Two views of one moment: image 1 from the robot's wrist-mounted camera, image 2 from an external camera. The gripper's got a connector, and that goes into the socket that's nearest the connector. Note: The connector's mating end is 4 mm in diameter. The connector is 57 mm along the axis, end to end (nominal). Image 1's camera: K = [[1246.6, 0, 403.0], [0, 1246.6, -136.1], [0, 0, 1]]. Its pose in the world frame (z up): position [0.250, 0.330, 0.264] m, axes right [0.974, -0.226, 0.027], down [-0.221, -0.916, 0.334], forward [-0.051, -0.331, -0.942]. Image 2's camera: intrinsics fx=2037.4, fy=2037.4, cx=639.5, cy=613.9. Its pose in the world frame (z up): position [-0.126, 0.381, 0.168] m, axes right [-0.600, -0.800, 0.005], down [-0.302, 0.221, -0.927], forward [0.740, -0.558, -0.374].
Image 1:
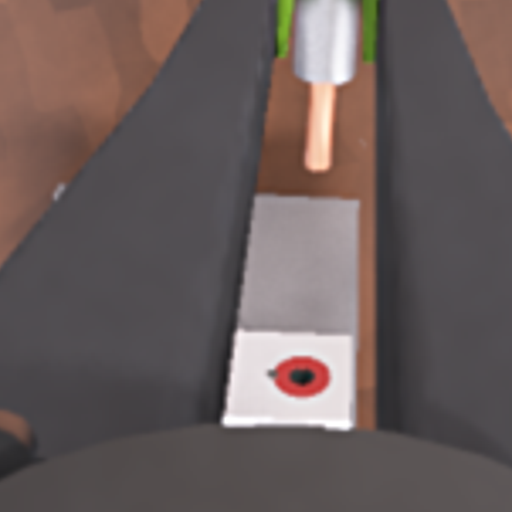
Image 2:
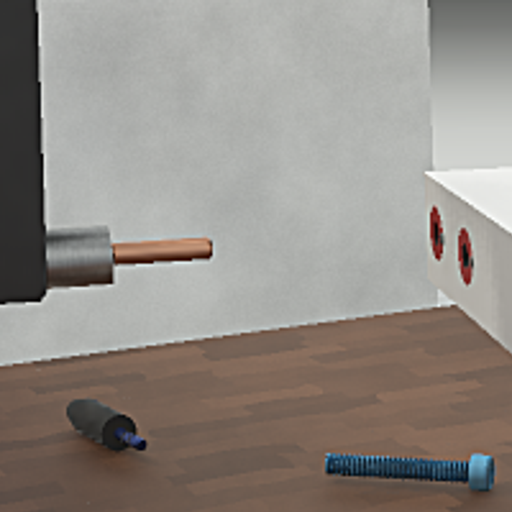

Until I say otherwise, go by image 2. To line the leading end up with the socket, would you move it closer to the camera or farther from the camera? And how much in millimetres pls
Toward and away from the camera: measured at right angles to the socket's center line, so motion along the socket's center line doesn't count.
0.2 mm closer
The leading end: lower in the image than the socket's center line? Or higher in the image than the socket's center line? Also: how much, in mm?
0.1 mm lower
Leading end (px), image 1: [317, 166]
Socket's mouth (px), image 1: [301, 376]
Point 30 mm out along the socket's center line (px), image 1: [311, 229]
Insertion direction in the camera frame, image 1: [-0.08, 0.94, 0.33]
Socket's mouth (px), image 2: [436, 233]
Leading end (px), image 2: [211, 247]
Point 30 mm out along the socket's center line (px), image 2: [277, 243]
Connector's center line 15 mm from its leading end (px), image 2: [127, 253]
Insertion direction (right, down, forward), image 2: [0.94, -0.12, 0.31]
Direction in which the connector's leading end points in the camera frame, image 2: [0.94, -0.12, 0.31]
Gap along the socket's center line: 41.9 mm
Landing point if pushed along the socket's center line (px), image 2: [436, 233]
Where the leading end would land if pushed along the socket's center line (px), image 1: [303, 376]
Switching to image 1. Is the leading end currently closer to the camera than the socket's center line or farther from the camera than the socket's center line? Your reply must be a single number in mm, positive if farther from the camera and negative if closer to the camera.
0.1
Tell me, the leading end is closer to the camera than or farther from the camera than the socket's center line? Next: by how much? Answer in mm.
0.1 mm farther
